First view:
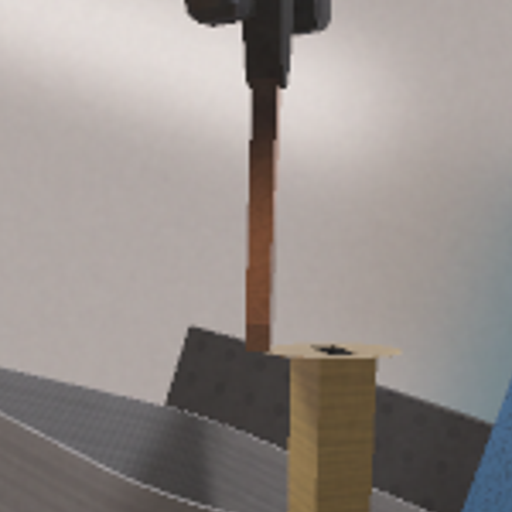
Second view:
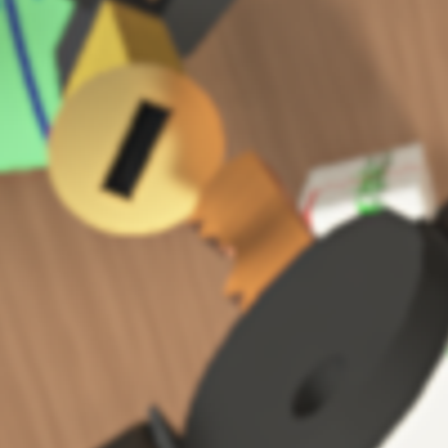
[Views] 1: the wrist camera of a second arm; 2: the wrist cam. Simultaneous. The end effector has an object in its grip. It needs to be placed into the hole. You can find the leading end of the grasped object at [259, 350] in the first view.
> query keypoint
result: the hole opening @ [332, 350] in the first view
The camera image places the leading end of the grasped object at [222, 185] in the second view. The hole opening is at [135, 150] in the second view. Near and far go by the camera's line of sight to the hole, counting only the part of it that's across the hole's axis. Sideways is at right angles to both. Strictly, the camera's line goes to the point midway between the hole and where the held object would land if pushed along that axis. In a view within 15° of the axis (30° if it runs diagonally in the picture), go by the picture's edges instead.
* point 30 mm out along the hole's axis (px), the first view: [343, 18]
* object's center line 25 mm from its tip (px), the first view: [267, 72]
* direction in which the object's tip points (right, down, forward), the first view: [-0.01, 0.94, 0.33]
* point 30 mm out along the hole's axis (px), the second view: [182, 319]
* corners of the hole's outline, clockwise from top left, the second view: [140, 95], [174, 109], [130, 203], [97, 189]
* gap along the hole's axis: 0.2 mm
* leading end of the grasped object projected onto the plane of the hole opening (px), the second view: [222, 184]
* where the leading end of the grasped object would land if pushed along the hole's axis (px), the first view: [259, 352]
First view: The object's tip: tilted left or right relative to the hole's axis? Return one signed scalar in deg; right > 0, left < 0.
-1
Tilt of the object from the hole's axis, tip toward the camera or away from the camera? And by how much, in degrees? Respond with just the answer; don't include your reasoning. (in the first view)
away, 3 degrees
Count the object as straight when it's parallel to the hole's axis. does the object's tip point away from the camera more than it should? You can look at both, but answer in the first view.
yes
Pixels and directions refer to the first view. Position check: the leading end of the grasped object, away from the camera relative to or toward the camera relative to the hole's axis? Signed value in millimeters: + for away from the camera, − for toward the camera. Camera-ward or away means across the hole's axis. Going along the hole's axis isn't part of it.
-1.8
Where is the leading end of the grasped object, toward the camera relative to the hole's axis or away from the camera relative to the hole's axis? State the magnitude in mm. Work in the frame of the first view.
toward, 1.8 mm
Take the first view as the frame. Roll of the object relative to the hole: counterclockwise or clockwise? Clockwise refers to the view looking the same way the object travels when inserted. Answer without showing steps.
clockwise
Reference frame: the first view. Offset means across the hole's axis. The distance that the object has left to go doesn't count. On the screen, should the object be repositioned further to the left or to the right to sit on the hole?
It should be repositioned further to the right.
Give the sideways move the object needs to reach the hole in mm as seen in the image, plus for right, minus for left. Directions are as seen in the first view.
+7.1 mm
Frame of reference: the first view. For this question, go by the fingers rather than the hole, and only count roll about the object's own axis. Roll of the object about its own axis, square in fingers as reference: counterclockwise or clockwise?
counterclockwise
